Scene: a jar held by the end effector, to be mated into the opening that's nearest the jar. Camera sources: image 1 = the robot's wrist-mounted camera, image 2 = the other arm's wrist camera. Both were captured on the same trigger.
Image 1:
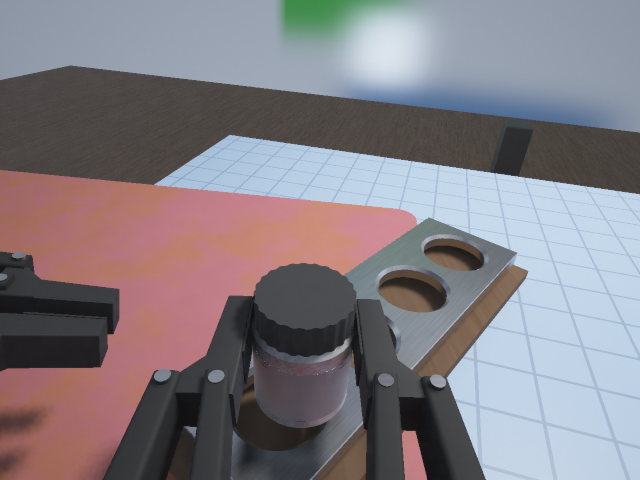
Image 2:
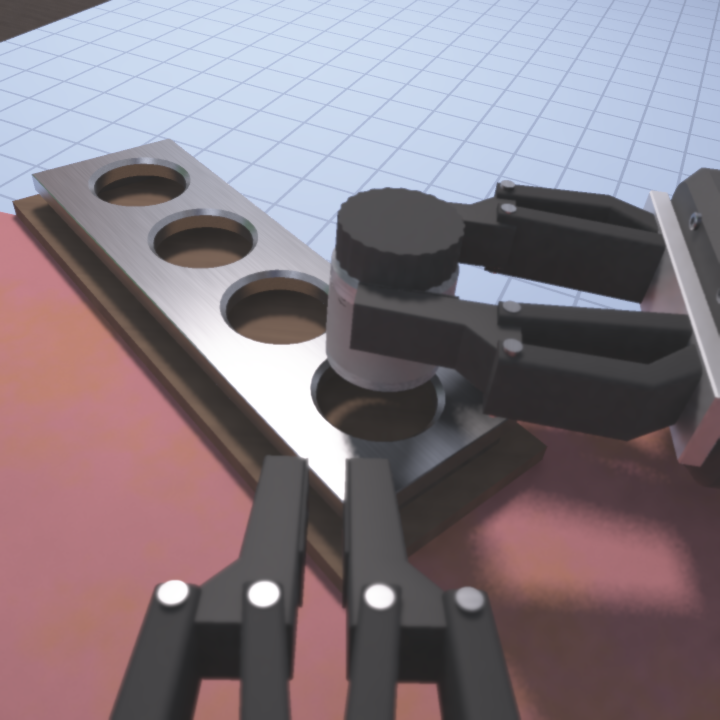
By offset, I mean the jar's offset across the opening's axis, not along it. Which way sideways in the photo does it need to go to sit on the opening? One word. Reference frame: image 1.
left
